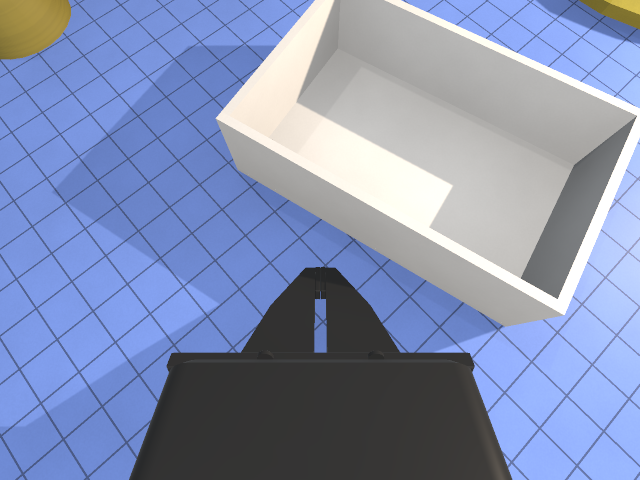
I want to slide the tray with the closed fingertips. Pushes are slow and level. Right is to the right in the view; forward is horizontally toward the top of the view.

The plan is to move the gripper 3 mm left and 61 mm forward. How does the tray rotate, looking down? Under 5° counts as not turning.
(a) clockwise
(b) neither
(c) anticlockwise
a
